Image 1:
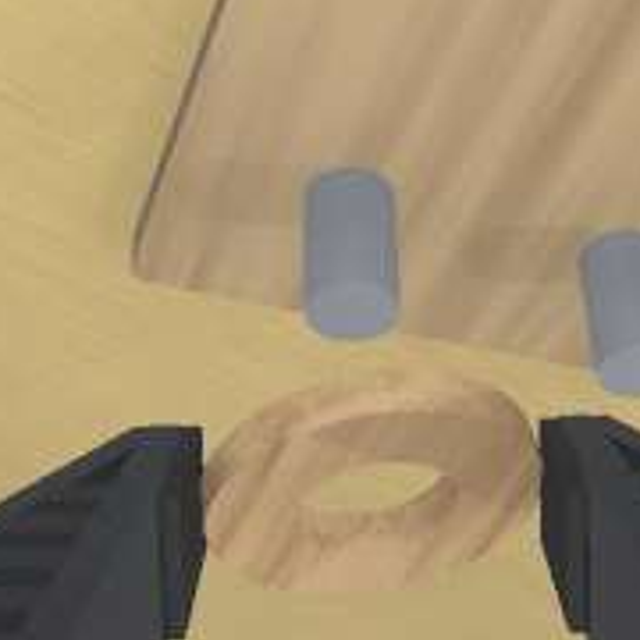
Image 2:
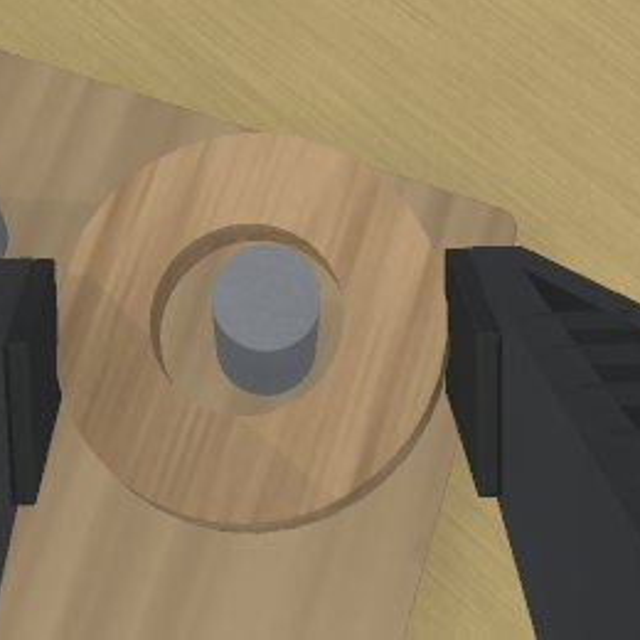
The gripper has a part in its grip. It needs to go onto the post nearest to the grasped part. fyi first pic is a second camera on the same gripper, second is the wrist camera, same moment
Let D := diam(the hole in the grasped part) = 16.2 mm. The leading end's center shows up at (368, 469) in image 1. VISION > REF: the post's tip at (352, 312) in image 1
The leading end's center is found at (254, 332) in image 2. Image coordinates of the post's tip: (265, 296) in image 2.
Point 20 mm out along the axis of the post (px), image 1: (355, 460)
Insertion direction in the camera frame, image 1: [0.00, -0.73, 0.68]
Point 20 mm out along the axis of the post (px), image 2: (265, 230)
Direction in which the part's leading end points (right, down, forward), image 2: [0.18, 0.47, 0.86]
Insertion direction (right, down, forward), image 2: [0.04, 0.48, 0.88]
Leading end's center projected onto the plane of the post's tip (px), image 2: (256, 414)
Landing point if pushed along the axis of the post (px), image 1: (362, 246)
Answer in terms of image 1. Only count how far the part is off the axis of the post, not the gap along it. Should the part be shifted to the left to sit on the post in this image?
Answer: Yes
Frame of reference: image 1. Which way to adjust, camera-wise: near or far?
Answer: Far.
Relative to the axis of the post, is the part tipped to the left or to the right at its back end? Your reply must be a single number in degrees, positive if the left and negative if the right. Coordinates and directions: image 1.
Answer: -8
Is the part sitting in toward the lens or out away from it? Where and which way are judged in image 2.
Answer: in
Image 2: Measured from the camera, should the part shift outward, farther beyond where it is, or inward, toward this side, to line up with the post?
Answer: Outward
